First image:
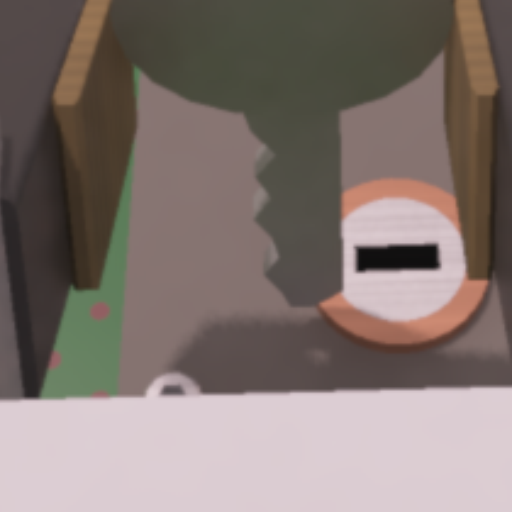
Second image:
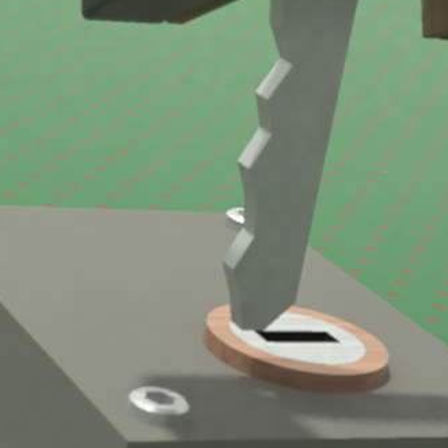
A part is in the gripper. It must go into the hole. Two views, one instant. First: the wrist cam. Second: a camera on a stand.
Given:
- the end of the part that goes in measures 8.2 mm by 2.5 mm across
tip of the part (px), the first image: (302, 295)
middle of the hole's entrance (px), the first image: (397, 257)
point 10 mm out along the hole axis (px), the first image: (400, 207)
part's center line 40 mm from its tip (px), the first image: (286, 50)
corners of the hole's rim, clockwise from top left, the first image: (353, 245), (438, 242), (441, 270), (355, 273)
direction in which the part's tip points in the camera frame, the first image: [0.00, 0.67, 0.74]
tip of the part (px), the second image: (247, 325)
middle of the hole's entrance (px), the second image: (297, 337)
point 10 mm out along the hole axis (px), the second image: (317, 248)
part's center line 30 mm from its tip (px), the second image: (305, 33)
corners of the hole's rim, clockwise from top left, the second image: (252, 330), (326, 331), (341, 343), (267, 342)
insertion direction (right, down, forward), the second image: [-0.14, 0.93, 0.33]
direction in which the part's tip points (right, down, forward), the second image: [-0.13, 0.93, 0.34]
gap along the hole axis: 3.7 mm
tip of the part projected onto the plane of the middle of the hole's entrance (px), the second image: (240, 359)
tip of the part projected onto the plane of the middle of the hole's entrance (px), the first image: (303, 312)
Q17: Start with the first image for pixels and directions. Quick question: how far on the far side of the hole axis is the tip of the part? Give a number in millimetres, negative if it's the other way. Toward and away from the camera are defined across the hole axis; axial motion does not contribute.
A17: -6.4
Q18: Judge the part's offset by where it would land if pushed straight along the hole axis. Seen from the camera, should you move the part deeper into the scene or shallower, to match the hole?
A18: Deeper
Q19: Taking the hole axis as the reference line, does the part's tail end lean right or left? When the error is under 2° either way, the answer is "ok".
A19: ok
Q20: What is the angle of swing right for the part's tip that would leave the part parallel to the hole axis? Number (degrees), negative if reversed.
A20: -1
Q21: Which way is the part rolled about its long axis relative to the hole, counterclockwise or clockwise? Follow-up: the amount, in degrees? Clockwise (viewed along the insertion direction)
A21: clockwise, 1°
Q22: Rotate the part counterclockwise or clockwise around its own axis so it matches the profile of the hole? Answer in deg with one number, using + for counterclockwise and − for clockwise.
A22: 1
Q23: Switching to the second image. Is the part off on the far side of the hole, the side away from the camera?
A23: No
